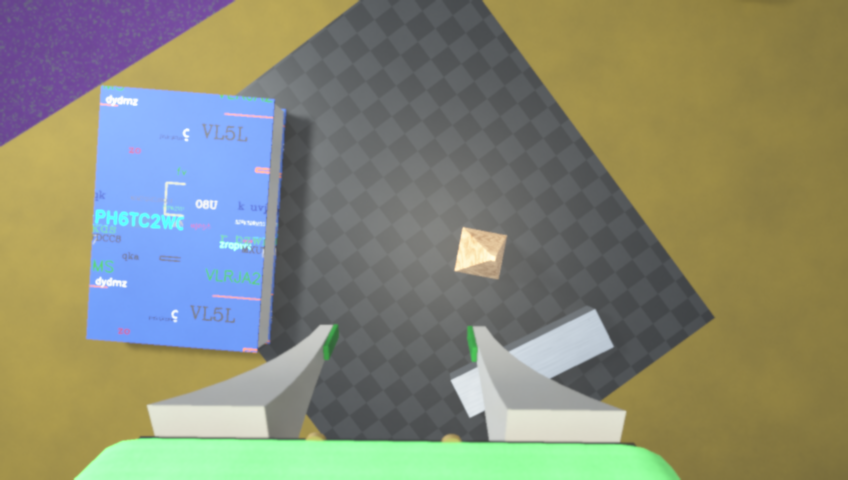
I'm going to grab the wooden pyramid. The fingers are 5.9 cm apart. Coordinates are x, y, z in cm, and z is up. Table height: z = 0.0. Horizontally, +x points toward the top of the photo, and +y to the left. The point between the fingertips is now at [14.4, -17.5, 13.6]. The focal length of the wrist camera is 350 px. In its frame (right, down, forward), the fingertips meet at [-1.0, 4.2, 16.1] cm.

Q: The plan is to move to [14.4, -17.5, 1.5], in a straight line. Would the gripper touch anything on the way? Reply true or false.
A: false

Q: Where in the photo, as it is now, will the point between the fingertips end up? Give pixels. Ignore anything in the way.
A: [412, 288]

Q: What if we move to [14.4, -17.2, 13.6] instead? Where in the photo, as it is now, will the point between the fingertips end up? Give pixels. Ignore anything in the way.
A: [397, 331]

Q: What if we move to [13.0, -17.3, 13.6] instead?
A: [398, 361]

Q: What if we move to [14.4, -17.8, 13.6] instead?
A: [411, 331]

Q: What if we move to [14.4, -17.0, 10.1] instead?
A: [399, 313]
